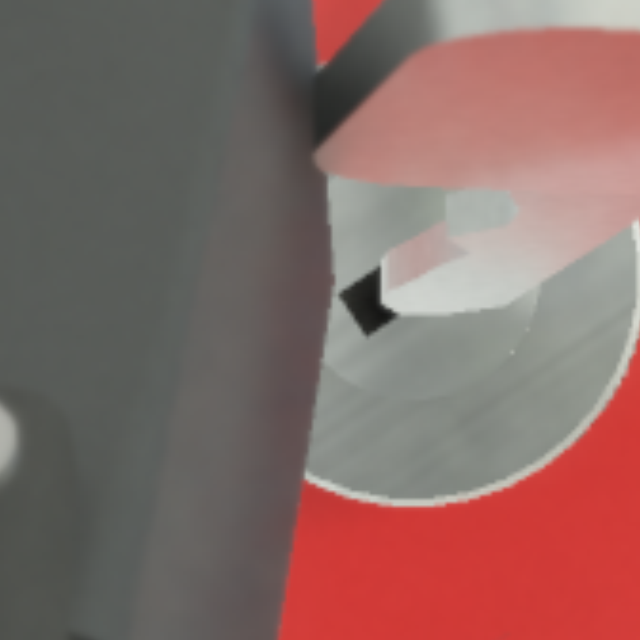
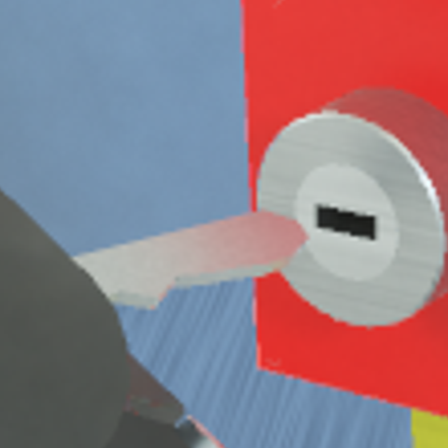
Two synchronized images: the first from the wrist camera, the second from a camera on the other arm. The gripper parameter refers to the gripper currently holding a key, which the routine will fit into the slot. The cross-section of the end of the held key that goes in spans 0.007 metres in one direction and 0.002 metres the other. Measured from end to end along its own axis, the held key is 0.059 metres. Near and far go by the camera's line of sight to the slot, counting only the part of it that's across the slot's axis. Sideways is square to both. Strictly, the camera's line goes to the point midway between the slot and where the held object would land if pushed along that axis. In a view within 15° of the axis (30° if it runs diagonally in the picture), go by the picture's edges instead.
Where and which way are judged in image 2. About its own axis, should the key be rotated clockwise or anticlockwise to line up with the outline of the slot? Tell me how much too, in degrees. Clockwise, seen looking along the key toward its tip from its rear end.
34° anticlockwise

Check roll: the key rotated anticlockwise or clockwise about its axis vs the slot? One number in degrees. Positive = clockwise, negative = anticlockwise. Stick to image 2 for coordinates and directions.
34

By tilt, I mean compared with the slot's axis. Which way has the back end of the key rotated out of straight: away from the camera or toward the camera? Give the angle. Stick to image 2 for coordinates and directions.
Away from the camera, 14°

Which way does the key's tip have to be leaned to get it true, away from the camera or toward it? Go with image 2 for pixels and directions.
Away

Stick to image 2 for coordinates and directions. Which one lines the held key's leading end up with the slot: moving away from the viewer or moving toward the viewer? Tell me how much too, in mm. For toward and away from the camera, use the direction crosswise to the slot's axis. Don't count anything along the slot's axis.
0.8 mm away

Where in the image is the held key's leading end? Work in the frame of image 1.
[419, 294]

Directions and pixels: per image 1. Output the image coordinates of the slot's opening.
[414, 273]

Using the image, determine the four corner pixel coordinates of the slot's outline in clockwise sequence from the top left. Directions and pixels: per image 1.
[337, 294], [462, 209], [491, 253], [366, 338]

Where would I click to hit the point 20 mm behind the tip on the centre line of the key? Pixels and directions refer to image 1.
[524, 218]

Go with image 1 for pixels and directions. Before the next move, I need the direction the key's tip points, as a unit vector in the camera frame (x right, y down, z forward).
[-0.31, 0.22, 0.92]

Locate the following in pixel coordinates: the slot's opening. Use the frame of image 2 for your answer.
[346, 222]

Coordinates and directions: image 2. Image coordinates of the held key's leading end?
[301, 235]

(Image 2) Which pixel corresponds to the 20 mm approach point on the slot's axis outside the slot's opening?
[235, 287]

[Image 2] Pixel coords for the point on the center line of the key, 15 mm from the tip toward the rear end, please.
[180, 266]

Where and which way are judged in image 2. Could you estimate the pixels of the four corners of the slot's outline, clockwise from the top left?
[315, 203], [377, 216], [377, 241], [316, 227]

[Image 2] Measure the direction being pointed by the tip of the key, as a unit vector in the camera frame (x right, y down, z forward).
[0.84, -0.23, 0.49]

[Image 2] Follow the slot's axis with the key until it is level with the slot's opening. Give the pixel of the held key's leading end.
[346, 209]

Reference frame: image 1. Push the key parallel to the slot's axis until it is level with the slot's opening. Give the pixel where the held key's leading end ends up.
[430, 297]

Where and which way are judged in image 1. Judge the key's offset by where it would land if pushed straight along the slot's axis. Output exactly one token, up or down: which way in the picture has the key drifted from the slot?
down

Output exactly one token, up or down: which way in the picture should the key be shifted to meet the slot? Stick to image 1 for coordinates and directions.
up

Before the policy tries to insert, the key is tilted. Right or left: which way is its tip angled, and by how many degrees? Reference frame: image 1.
Left, 17 degrees

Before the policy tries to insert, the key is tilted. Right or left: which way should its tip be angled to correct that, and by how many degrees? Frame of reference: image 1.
Right, 17 degrees
